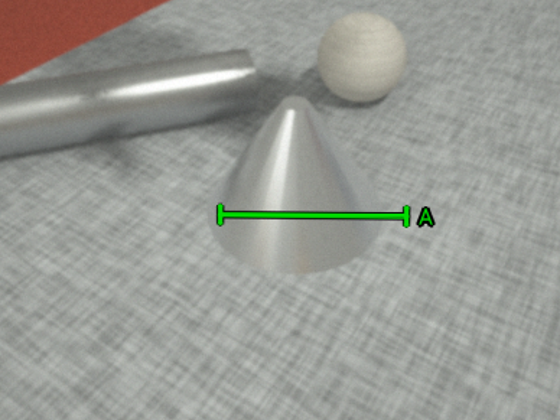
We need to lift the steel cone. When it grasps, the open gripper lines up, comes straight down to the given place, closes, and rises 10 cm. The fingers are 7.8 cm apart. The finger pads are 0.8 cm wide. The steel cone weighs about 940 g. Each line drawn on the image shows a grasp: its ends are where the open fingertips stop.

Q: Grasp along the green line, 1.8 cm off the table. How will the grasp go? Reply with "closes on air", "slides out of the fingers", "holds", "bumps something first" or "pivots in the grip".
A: slides out of the fingers
